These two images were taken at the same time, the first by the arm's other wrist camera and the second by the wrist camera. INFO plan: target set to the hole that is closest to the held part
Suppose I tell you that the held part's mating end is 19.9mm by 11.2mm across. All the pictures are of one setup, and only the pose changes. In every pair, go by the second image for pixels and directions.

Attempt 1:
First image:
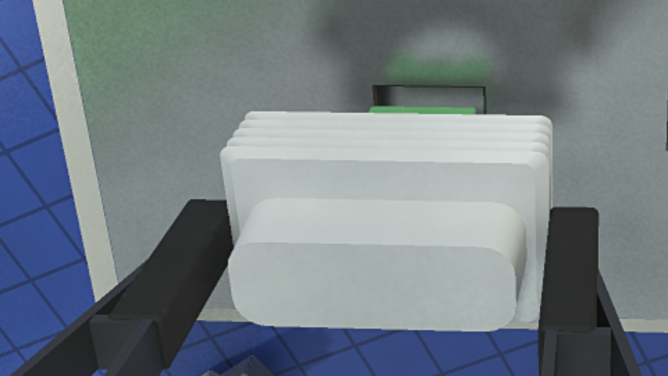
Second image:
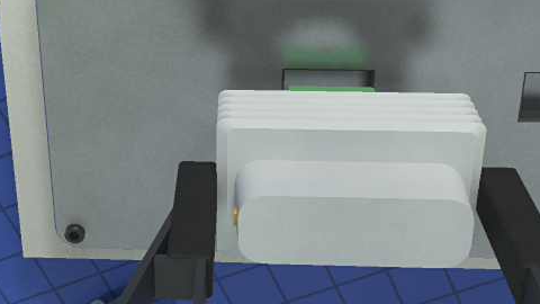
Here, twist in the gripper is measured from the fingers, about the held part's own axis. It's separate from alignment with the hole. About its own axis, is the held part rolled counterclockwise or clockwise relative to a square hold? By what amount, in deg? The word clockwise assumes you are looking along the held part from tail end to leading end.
0 degrees
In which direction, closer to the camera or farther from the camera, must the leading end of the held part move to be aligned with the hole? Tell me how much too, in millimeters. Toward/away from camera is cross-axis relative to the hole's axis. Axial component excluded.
0.0 mm
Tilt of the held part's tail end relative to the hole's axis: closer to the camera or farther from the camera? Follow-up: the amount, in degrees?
0 degrees
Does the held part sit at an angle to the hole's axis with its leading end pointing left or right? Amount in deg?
0 degrees
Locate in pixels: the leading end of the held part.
[329, 106]

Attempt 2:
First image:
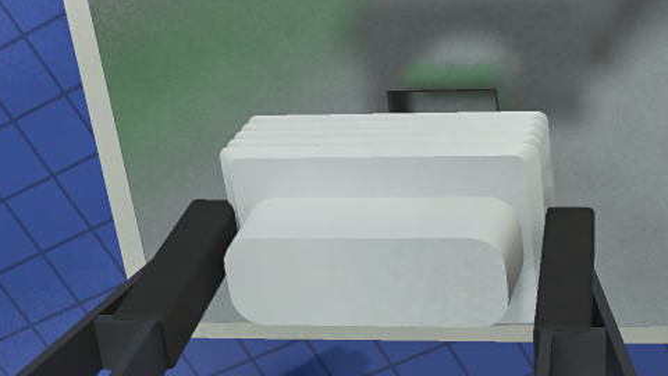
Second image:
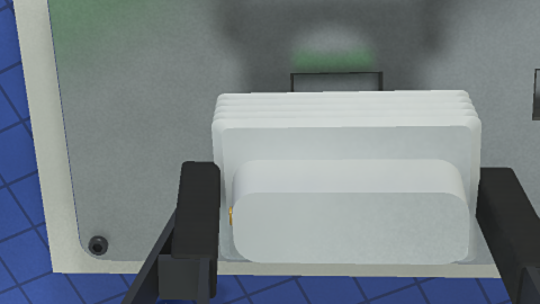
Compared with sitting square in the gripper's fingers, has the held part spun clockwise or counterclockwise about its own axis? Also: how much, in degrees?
4 degrees counterclockwise
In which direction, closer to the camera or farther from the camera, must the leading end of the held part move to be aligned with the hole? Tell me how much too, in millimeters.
0.1 mm closer
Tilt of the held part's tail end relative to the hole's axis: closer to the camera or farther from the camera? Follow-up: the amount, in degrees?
0 degrees
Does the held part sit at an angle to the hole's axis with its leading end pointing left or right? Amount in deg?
0 degrees
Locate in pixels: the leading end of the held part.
[336, 112]

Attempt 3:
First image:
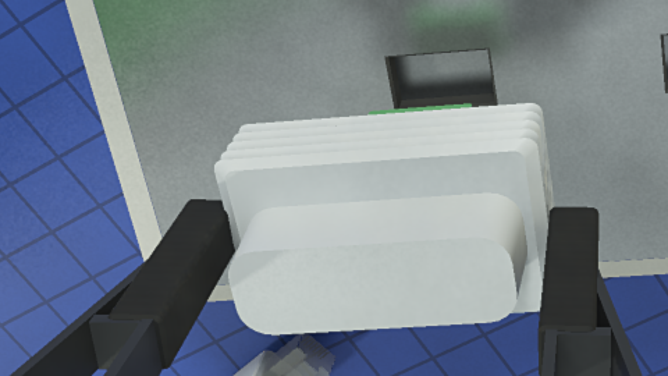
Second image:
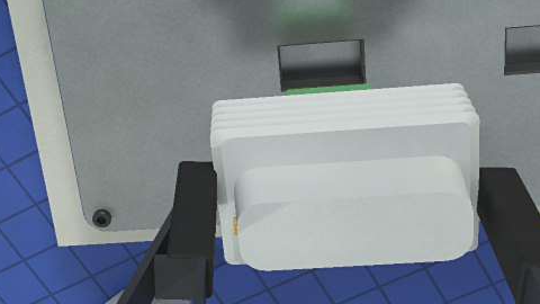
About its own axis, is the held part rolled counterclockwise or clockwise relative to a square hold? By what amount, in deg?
6 degrees counterclockwise
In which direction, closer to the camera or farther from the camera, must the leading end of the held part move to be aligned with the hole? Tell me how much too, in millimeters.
0.4 mm closer
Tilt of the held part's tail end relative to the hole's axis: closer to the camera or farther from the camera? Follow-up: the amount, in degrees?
0 degrees
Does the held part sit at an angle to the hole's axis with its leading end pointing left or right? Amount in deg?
0 degrees
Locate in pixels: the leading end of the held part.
[329, 106]

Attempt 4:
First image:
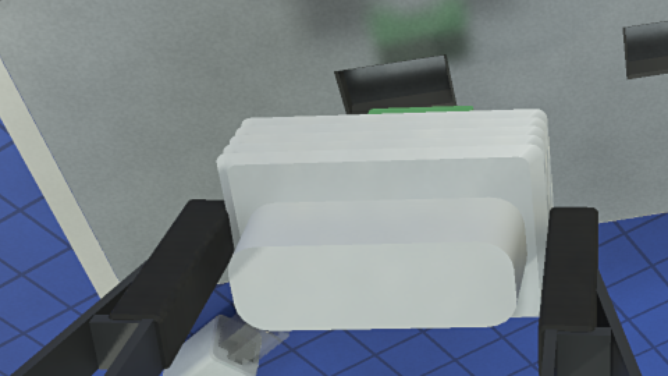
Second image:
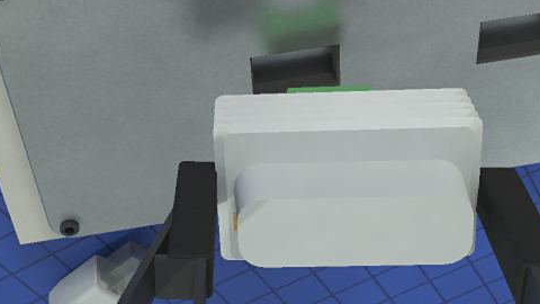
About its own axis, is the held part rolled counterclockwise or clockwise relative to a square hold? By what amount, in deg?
3 degrees counterclockwise
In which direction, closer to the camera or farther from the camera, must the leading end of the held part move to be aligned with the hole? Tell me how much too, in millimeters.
2.6 mm closer
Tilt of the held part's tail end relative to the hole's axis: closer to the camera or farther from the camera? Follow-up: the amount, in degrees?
15 degrees closer
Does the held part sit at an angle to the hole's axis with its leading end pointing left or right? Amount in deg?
5 degrees right
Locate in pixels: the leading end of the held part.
[329, 106]

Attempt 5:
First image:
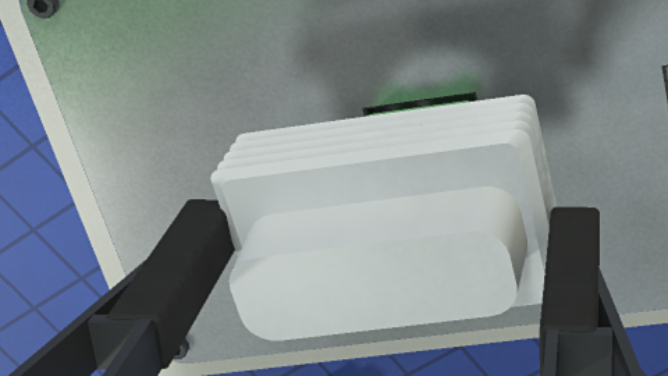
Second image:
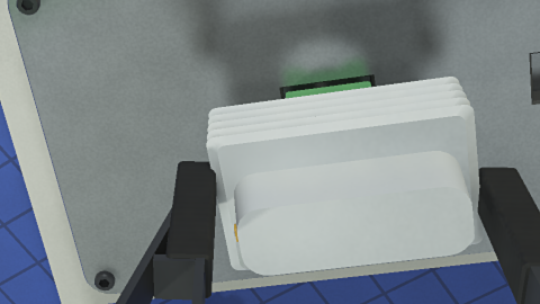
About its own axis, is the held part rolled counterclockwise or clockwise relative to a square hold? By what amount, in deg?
10 degrees counterclockwise
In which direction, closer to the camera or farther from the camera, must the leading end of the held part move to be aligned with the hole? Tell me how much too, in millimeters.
0.2 mm farther
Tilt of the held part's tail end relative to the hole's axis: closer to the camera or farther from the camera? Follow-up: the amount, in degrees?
0 degrees
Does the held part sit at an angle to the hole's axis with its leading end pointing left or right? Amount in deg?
0 degrees
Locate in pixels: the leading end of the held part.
[330, 106]

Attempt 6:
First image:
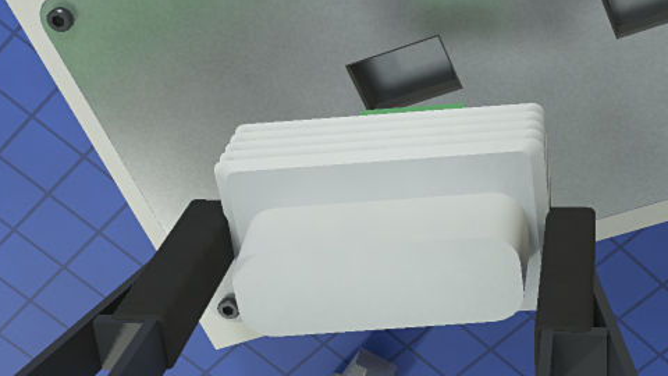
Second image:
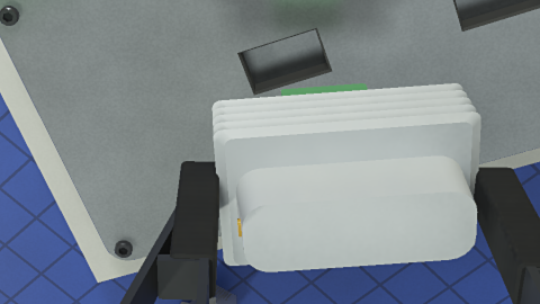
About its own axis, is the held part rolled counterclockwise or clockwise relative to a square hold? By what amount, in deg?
4 degrees counterclockwise
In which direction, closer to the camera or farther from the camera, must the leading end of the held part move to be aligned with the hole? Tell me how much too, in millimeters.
0.5 mm farther
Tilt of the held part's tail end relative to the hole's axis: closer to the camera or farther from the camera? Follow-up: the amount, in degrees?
1 degree farther
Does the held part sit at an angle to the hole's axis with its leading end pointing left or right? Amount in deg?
3 degrees left
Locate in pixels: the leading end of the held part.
[323, 105]
